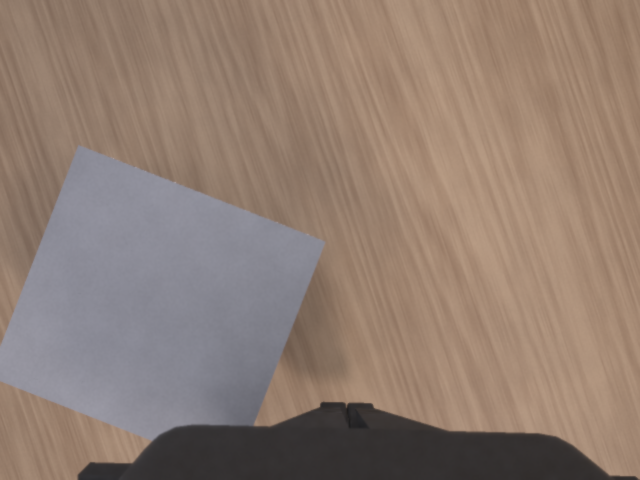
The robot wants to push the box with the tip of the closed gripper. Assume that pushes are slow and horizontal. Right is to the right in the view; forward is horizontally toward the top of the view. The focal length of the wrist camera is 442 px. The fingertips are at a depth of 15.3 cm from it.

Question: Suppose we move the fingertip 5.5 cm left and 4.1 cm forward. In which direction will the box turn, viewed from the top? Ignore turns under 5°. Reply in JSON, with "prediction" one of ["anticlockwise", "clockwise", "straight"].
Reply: {"prediction": "straight"}
